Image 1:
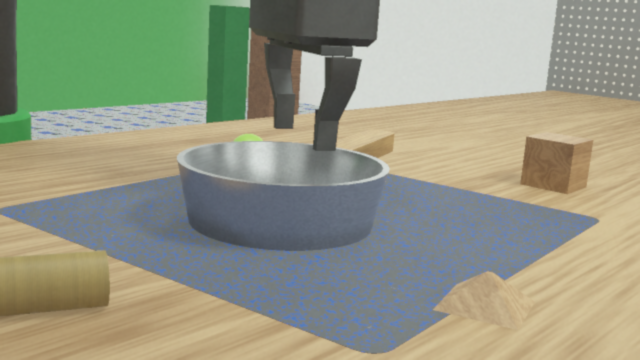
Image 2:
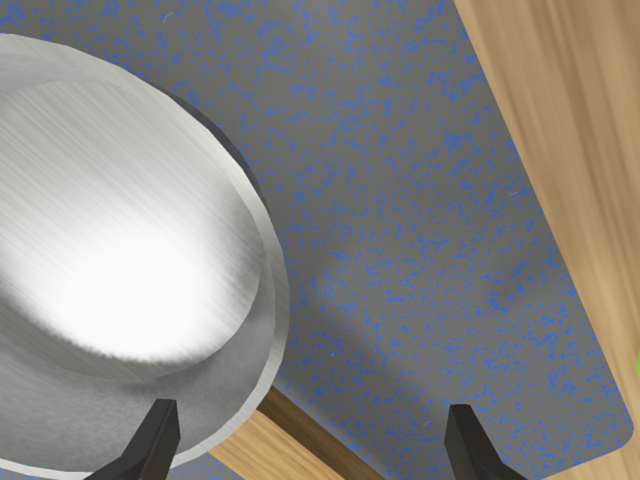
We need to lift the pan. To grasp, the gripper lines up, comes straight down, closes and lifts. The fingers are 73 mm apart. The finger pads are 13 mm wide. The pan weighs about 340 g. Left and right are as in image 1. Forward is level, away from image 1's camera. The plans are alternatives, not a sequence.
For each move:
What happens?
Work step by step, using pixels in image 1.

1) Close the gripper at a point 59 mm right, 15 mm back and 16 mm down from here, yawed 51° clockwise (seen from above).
Open fingertips: (366, 182) and (411, 164)
Their height above the table: 20 mm
Way in: a finger hits the pan at (367, 157).
Answer: A finger hits the pan on the way in.

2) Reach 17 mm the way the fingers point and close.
Open fingertips: (283, 152) and (320, 175)
Their height above the table: 19 mm
Way in: clear.
The fingers overlap it by 17 mm from their tips.
Width at the pads: 15 mm
Once gripped, the pads press on it about 15° from head-on.
Weight: about 340 g
Center of mass: (290, 196), 47 mm horizontally from the middle of where it's gripped
That's more twist than the pads can resist.
Answer: It swings in the fingers, since they grip too far from its center of mass.
